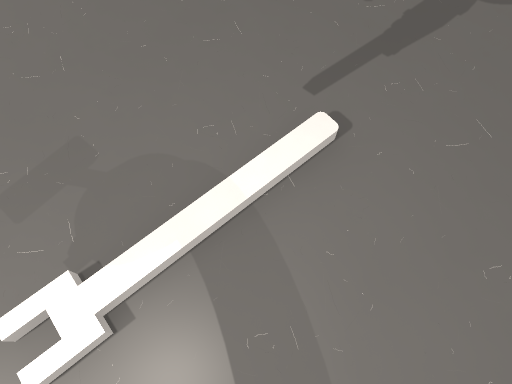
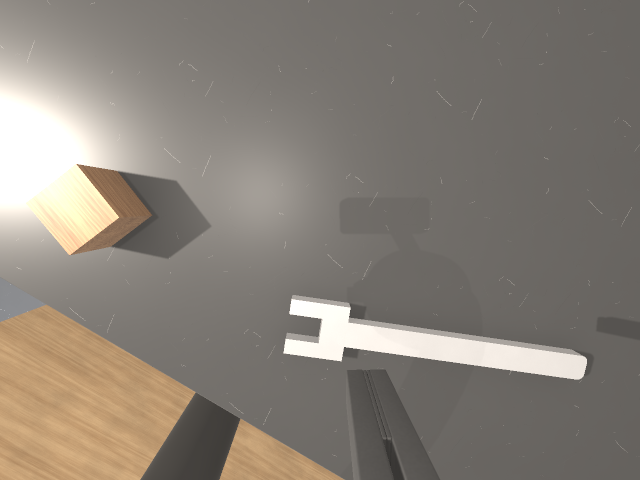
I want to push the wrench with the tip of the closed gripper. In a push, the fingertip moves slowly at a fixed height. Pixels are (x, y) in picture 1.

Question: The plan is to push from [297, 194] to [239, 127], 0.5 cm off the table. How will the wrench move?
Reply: It slides, and turns counterclockwise by about 20° (seen from above).
